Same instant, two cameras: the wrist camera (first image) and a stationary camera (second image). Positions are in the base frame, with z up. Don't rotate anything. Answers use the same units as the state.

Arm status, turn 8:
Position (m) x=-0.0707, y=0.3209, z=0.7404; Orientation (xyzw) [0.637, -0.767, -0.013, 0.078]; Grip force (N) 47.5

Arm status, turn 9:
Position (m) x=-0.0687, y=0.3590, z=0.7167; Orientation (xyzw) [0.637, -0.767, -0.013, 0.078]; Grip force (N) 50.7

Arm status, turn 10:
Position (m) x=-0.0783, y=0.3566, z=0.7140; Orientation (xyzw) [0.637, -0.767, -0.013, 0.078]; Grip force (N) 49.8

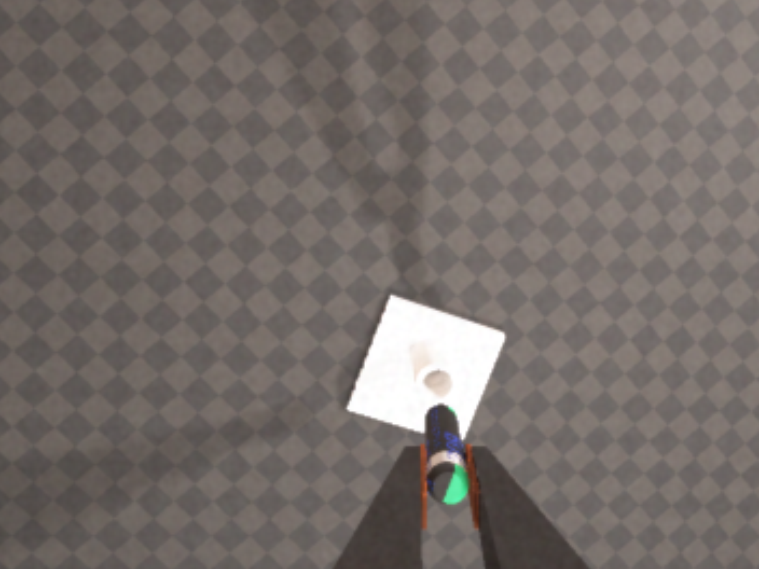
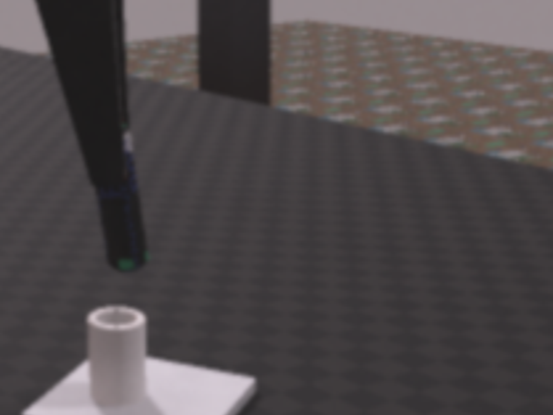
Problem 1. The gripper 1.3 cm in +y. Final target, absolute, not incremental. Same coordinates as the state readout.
x=-0.0783, y=0.3696, z=0.7140
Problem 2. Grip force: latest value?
49.8 N
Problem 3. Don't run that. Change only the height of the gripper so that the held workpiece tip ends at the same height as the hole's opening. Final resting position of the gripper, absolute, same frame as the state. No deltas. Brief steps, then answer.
Now at x=-0.0783, y=0.3566, z=0.7140
Move by x=0.0000, y=0.0000, z=-0.0148
x: -0.0783 + 0.0000 = -0.0783
y: 0.3566 + 0.0000 = 0.3566
z: 0.7140 - 0.0148 = 0.6992
Answer: x=-0.0783, y=0.3566, z=0.6992
